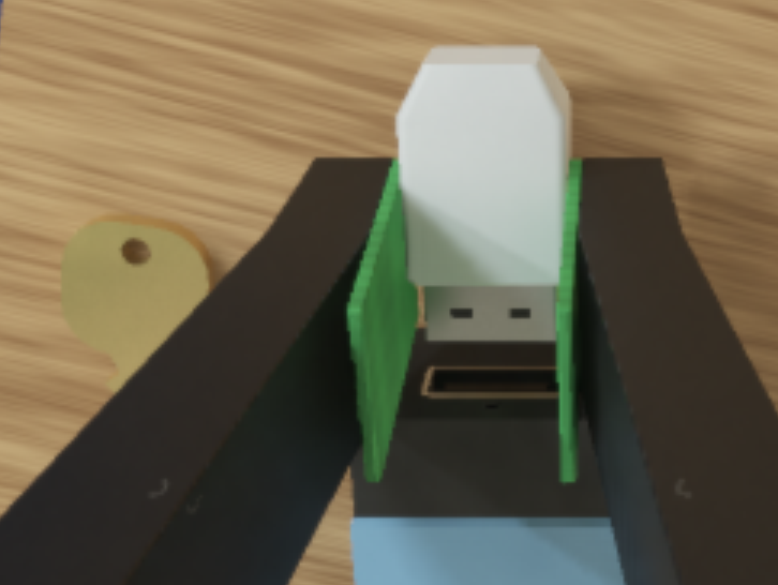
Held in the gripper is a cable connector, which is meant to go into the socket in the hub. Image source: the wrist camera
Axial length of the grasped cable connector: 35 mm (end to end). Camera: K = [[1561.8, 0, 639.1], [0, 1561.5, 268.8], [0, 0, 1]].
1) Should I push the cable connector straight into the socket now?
Yes. It's lined up and straight, so push it straight in.

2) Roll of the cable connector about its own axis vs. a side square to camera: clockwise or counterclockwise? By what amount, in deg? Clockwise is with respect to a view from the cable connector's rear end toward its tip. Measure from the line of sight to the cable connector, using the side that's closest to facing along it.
Clockwise, 6 degrees
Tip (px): (494, 331)
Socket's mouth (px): (496, 381)
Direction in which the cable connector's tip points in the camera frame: [0.00, 0.92, 0.38]
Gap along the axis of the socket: 6.9 mm
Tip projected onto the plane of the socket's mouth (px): (495, 382)
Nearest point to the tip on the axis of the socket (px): (494, 330)
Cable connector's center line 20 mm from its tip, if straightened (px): (488, 178)
